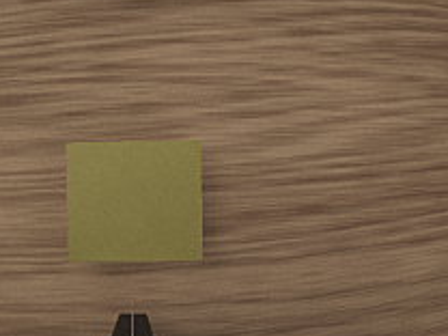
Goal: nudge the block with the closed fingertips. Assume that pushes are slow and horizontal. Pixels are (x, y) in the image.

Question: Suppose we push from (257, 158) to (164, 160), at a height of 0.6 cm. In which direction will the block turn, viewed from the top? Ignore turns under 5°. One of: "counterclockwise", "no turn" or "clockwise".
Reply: counterclockwise
